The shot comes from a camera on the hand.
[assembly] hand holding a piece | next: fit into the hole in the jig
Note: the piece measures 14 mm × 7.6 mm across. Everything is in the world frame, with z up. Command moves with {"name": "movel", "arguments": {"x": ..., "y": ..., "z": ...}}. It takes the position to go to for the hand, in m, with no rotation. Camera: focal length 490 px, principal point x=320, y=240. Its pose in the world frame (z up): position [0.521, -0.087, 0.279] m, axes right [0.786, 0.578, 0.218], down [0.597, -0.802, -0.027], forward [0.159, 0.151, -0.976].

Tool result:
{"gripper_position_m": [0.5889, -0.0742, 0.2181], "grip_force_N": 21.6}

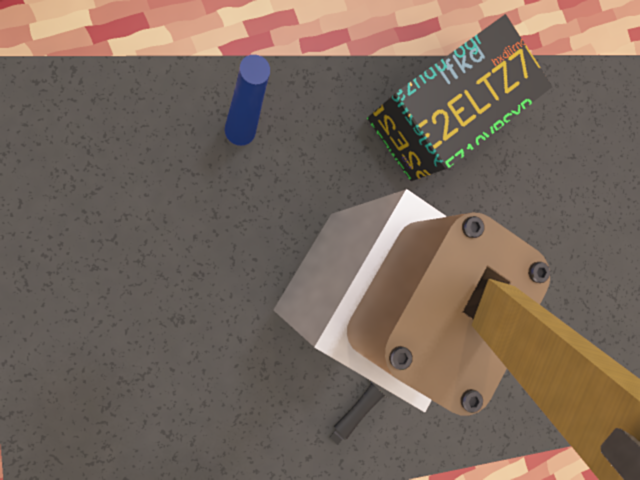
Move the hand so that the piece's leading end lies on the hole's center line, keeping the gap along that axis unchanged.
{"name": "movel", "arguments": {"x": 0.5888, "y": -0.0719, "z": 0.2181}}

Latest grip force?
21.6 N
